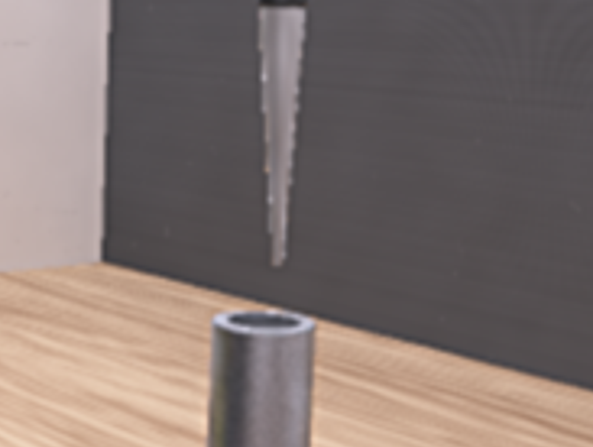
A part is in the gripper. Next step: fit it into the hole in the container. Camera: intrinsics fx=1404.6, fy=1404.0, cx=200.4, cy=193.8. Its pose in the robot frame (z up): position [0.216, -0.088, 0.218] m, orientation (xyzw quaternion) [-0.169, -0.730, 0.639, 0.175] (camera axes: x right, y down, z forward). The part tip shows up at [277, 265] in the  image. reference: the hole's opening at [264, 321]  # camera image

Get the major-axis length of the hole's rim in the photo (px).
76
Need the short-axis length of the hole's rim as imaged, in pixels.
16
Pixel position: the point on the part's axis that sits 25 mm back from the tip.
[279, 148]
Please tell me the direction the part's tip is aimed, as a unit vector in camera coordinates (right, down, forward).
[-0.01, 0.99, 0.13]
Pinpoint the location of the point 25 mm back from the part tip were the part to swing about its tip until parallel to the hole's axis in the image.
[283, 148]
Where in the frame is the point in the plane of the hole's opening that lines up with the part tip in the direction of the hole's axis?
[275, 310]
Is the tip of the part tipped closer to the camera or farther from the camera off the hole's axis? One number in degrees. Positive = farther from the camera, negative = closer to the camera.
0
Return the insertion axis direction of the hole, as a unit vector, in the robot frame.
[0.00, 0.00, -1.00]
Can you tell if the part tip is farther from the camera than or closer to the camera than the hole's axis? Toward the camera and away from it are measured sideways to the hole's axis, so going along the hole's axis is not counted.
farther
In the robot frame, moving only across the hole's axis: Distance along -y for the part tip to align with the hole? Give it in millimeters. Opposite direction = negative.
-8.8
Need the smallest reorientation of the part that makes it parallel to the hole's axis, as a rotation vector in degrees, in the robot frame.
[0, -2, 0]
